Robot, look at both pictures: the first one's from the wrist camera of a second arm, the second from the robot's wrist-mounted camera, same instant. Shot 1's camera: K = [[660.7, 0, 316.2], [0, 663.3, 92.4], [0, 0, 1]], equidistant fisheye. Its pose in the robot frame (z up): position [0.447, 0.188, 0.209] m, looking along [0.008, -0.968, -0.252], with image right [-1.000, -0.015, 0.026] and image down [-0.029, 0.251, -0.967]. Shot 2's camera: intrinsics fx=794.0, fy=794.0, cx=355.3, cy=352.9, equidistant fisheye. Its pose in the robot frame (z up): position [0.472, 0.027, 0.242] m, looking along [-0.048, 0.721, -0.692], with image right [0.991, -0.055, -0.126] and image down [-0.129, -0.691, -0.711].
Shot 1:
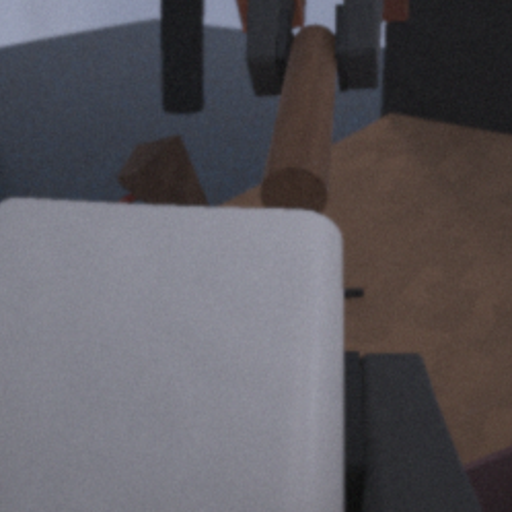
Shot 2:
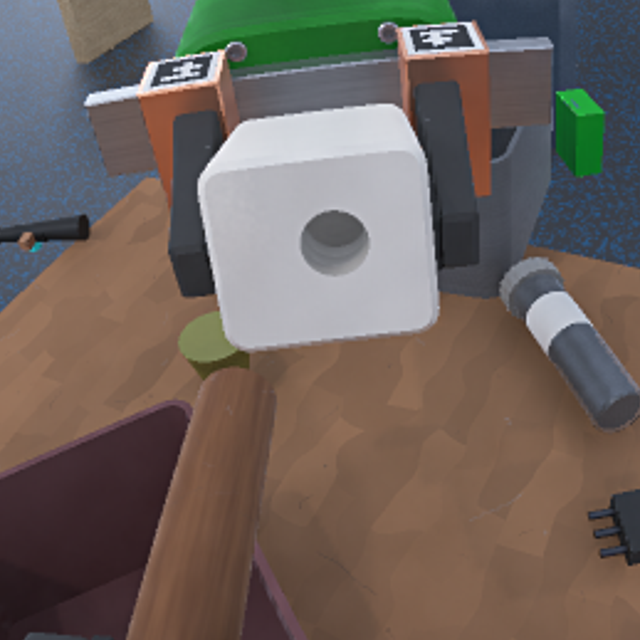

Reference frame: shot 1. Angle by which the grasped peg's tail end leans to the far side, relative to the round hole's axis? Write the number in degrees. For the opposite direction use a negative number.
+4.2
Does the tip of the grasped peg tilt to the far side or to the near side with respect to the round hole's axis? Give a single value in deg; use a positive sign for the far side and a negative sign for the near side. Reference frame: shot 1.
-4.2
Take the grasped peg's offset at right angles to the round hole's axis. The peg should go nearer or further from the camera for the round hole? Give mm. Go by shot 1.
Nearer, 7.3 mm.
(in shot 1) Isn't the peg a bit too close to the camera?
No
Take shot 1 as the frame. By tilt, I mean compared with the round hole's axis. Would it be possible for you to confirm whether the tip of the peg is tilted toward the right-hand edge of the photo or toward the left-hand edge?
It is tilted toward the left-hand edge.
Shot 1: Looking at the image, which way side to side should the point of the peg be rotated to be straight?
Right
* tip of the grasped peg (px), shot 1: [293, 195]
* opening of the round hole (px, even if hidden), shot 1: [155, 296]
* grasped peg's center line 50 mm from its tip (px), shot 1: [313, 56]
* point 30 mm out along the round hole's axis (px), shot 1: [198, 136]
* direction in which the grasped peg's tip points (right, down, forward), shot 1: [-0.06, 0.47, -0.88]
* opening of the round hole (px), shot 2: [334, 243]
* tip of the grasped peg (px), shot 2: [237, 400]
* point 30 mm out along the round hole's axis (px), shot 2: [332, 320]
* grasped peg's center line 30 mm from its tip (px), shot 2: [199, 569]
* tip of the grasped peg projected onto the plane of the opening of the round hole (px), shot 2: [259, 312]
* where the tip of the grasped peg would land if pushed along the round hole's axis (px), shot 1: [282, 355]
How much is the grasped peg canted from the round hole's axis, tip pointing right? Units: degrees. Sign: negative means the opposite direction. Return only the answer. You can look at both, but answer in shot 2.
+0.6
